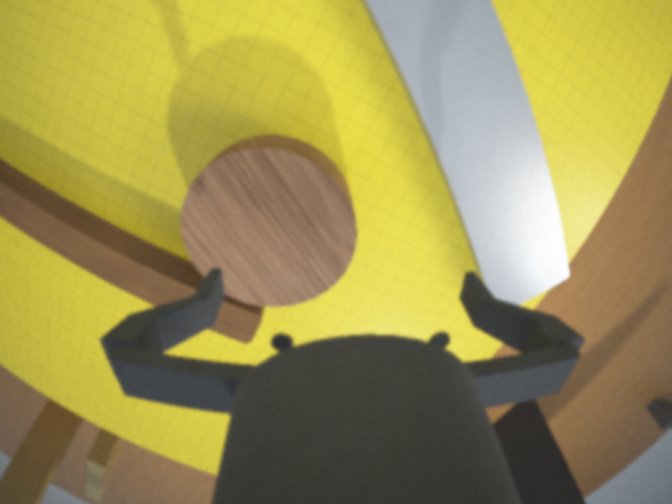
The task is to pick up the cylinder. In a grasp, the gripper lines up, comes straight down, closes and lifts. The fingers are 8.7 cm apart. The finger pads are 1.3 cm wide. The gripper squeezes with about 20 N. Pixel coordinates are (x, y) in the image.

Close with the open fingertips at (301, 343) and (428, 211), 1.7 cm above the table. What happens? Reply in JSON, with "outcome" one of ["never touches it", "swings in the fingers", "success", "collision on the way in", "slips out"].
{"outcome": "never touches it"}
